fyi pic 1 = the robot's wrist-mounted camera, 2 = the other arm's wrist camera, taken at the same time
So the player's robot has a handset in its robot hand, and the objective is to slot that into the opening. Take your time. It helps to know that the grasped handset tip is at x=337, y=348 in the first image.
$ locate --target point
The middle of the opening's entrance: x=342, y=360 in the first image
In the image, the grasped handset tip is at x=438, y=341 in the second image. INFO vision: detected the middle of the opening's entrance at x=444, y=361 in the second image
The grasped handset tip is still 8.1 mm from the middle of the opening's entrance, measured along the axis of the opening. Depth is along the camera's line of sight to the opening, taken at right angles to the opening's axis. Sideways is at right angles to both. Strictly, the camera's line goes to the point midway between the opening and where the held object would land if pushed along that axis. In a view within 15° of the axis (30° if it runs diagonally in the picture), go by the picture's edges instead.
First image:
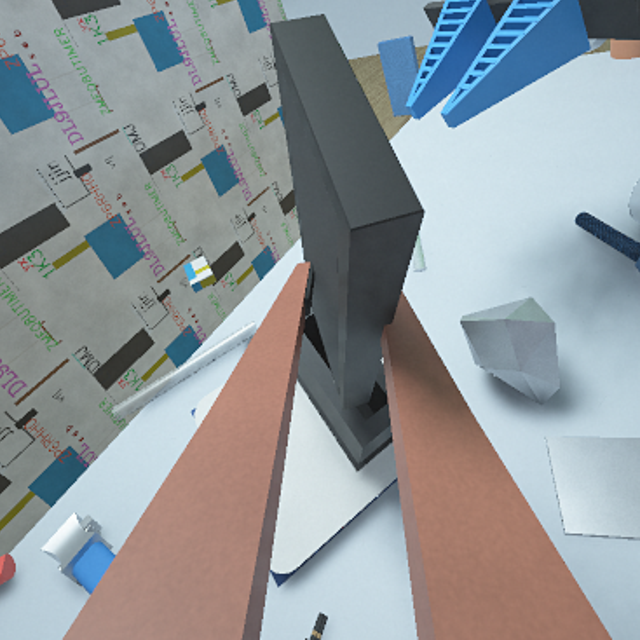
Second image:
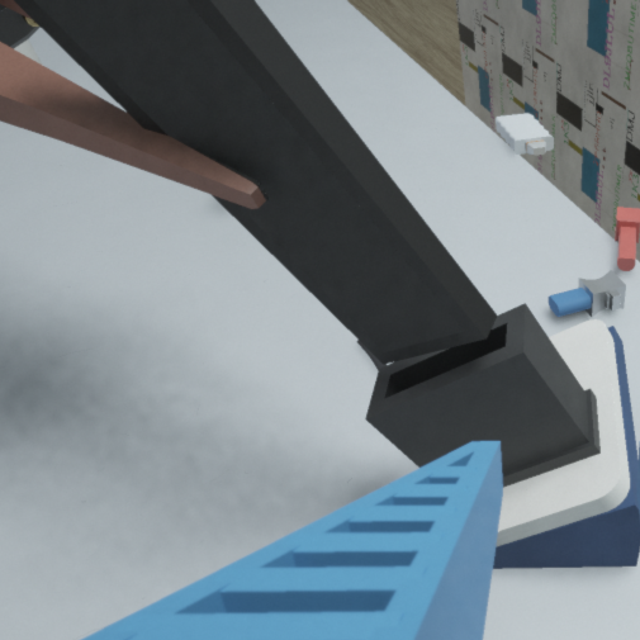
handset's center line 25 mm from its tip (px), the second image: x=387, y=284
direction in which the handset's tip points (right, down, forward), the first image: [-0.02, 0.54, 0.84]
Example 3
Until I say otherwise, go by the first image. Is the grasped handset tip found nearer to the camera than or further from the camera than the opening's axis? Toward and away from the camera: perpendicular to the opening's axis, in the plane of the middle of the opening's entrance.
further
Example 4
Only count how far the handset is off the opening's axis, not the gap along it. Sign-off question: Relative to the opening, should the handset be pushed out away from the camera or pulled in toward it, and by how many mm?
In toward the camera, 2.6 mm
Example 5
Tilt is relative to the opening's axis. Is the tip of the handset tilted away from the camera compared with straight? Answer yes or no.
yes
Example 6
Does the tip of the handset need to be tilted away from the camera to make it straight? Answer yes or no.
no
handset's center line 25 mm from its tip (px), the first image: x=337, y=327
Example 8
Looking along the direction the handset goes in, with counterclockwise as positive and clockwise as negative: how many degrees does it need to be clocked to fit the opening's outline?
18°
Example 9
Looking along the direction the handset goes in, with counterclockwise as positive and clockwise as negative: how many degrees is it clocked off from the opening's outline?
-18°
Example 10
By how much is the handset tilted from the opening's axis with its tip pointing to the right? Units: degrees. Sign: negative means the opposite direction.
0
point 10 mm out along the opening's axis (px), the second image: x=427, y=341
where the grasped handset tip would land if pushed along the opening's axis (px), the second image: x=452, y=358
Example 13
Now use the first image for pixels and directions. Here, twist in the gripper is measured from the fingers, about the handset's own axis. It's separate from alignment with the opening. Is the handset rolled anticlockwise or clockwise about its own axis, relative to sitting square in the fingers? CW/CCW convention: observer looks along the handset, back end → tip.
anticlockwise
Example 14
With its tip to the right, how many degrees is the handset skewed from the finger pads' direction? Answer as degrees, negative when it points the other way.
0
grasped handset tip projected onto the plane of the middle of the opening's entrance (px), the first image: x=337, y=354
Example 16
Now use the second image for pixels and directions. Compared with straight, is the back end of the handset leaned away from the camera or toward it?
Away from the camera
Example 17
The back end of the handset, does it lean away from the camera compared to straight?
Yes
